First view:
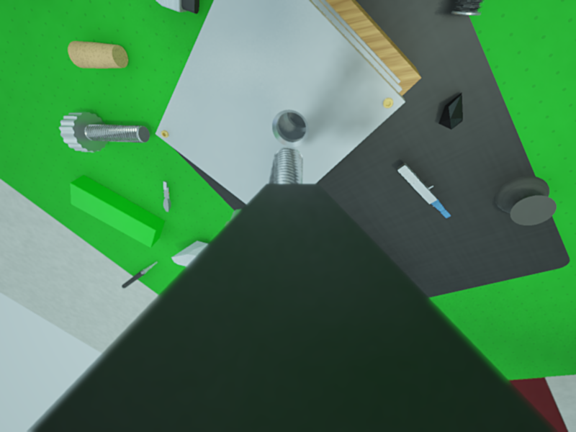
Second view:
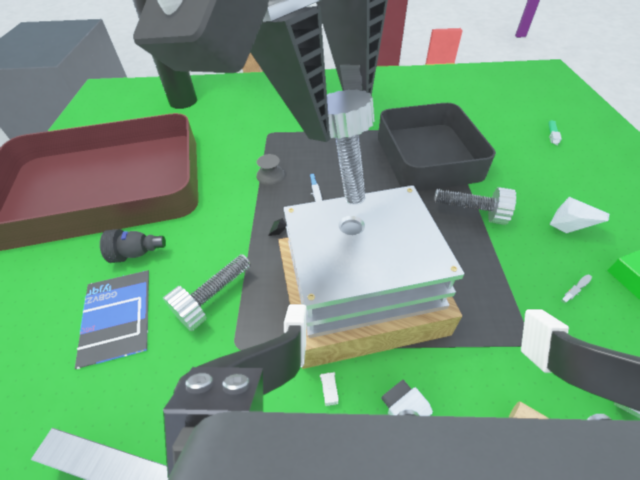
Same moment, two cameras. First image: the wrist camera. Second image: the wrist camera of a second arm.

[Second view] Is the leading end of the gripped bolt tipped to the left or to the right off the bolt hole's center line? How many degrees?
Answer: Right, 9°
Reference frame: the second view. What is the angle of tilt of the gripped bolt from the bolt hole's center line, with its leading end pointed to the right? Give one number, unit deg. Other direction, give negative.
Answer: 9
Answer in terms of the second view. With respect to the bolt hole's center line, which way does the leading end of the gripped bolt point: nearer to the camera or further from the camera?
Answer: Nearer
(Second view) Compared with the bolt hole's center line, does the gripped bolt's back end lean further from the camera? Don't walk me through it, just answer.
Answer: Yes
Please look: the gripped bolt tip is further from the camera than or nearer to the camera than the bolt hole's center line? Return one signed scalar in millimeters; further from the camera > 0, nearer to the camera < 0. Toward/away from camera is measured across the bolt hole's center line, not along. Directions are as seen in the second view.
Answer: 9.8
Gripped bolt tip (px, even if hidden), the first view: (288, 159)
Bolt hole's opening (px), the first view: (290, 129)
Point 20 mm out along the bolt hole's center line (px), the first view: (280, 143)
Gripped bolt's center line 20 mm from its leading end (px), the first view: (285, 179)
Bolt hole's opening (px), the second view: (351, 225)
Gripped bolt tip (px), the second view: (355, 199)
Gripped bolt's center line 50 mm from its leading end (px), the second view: (347, 140)
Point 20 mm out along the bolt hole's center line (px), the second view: (352, 207)
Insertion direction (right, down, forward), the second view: [0.02, 0.65, 0.76]
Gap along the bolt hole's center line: 19.5 mm
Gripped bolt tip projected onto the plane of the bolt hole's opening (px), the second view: (354, 216)
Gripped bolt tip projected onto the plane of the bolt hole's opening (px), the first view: (296, 144)
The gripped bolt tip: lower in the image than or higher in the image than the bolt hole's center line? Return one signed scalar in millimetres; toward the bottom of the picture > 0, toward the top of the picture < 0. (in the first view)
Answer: 9.1
